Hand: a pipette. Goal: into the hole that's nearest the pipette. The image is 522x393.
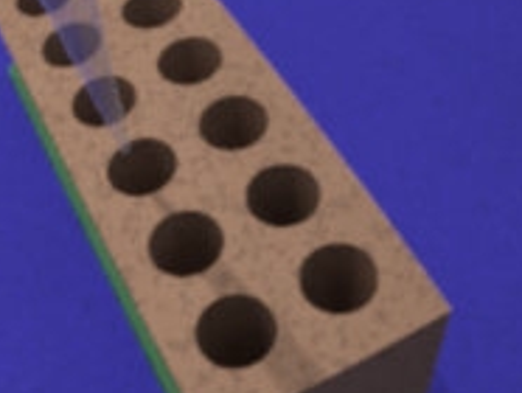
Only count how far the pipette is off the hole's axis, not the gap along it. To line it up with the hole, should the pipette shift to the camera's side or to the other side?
the camera's side

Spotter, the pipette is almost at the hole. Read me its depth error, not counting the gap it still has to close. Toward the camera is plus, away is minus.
-1.1 mm

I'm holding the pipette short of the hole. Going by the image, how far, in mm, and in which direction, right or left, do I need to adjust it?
1.7 mm, right
